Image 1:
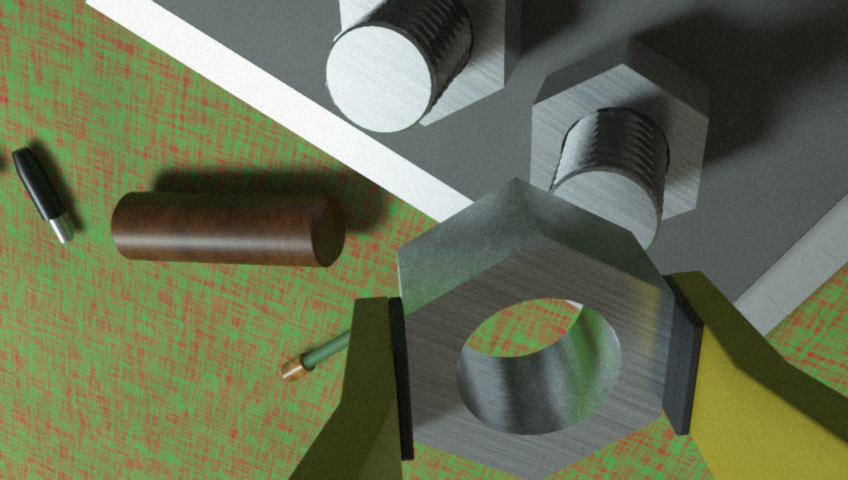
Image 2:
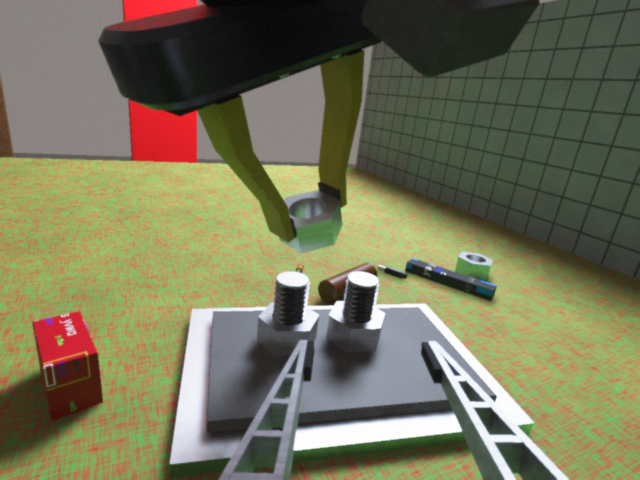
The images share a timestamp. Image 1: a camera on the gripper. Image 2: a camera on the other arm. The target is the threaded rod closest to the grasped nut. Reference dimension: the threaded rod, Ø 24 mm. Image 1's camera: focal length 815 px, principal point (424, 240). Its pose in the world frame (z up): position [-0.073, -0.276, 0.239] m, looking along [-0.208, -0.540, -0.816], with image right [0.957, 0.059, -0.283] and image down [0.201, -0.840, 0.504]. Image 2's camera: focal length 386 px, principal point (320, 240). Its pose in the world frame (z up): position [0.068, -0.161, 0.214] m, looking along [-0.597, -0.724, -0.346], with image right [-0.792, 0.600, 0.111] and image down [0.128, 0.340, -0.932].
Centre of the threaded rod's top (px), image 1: (600, 220)
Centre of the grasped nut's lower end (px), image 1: (514, 297)
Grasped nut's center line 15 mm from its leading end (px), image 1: (531, 348)
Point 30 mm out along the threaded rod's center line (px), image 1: (581, 306)
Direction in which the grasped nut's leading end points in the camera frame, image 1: [-0.08, -0.46, 0.88]
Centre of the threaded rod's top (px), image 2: (292, 278)
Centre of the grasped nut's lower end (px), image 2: (311, 232)
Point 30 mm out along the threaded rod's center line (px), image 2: (296, 238)
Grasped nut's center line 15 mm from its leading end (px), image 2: (308, 214)
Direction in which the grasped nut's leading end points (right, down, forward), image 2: [0.12, 0.79, 0.60]
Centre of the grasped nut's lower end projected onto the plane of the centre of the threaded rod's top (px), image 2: (306, 276)
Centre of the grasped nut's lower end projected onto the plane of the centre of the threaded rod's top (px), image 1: (545, 205)
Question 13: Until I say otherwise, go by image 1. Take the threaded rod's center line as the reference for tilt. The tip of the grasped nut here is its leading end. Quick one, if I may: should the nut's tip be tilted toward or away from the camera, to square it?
Toward
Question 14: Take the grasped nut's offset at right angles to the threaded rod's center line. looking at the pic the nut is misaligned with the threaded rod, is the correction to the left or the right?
to the right
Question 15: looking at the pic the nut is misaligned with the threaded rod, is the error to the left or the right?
to the left
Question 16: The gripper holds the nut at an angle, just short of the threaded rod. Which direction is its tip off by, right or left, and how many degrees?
Left, 20.3 degrees
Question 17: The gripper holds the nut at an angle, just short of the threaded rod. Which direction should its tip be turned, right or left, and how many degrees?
Right, 20.3 degrees
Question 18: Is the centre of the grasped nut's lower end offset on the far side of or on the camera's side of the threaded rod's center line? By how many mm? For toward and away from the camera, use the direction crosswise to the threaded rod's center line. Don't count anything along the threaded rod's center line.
0.0 mm
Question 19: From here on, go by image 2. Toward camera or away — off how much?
6.0 mm away from the camera.
